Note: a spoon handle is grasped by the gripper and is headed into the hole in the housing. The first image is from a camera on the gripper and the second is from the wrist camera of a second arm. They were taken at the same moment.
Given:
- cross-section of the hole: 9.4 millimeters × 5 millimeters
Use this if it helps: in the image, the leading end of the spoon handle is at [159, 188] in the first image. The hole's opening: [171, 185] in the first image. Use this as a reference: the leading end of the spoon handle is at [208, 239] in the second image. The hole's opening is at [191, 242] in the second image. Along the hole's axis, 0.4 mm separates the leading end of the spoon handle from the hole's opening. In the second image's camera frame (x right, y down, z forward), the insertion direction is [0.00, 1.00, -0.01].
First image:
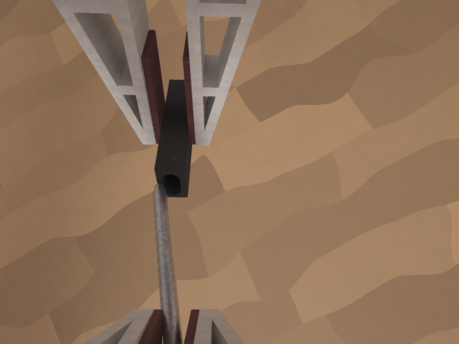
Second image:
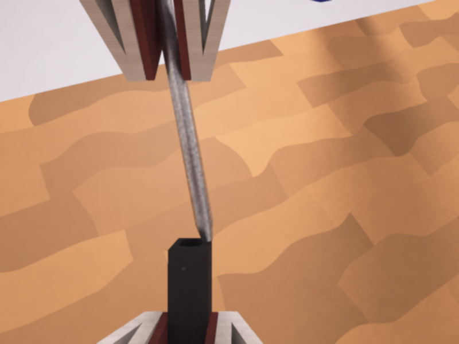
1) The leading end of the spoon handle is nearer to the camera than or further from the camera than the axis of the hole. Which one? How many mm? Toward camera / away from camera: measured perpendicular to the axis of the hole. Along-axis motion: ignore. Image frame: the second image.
further, 1.0 mm
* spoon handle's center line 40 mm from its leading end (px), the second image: [174, 64]
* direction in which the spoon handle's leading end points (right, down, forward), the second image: [0.19, 0.98, -0.01]
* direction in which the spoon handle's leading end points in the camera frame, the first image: [-0.20, -0.75, 0.63]
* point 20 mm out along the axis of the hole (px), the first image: [163, 249]
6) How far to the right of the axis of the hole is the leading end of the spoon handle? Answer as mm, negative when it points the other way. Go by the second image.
3.6
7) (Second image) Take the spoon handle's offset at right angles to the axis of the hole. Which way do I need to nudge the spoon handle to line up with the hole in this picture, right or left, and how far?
Left, 3.6 mm
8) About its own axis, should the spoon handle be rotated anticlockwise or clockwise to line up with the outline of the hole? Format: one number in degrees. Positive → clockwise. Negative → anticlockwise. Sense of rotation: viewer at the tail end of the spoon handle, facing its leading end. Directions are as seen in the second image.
0
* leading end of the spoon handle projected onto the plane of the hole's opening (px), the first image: [159, 187]
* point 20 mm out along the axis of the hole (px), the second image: [191, 151]
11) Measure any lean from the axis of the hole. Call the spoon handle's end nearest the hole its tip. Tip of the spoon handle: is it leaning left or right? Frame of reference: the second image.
Right.
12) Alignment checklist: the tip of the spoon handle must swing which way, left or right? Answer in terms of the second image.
left
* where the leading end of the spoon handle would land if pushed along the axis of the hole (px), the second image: [208, 241]
